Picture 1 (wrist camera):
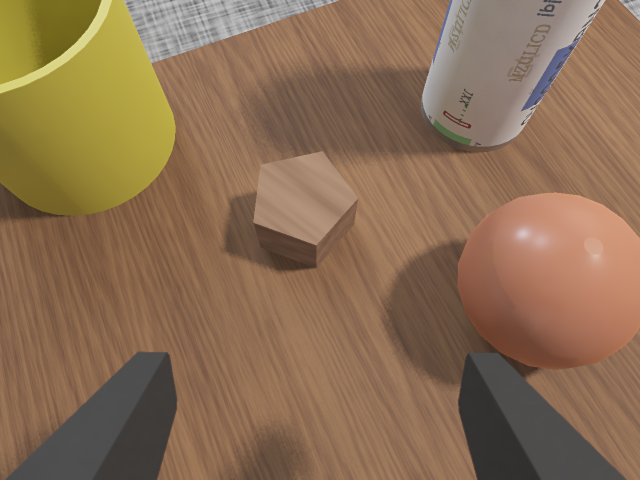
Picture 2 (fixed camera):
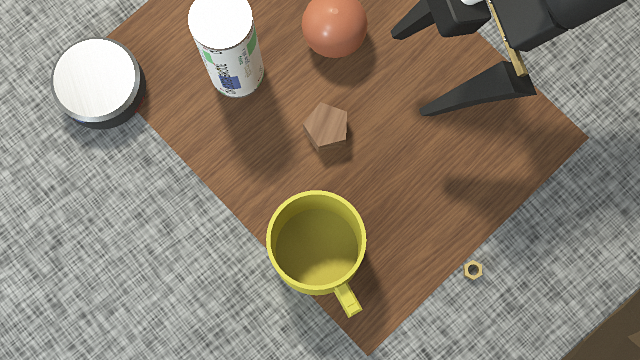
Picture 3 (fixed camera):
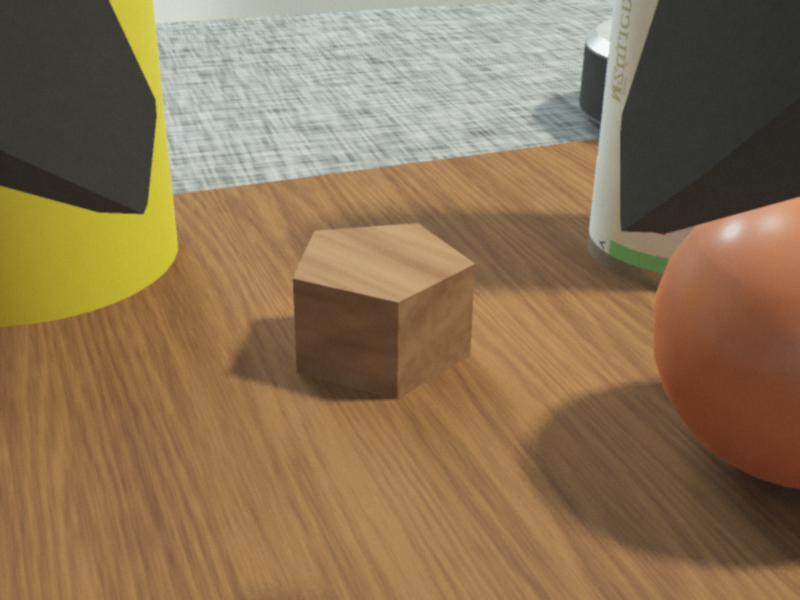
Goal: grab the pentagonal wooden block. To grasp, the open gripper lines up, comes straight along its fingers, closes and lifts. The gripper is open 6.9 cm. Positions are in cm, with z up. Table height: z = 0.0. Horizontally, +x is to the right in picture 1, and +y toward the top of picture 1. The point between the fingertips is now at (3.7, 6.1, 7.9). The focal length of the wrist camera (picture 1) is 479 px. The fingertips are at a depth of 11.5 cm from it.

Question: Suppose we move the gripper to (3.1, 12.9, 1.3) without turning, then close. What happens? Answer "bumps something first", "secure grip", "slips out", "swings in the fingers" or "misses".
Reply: secure grip

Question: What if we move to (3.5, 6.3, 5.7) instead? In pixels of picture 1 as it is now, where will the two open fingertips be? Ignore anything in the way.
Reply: (190, 380) and (434, 381)

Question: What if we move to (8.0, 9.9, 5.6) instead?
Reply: (346, 264) and (565, 265)

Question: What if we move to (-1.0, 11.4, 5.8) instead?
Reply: (69, 217) and (281, 218)
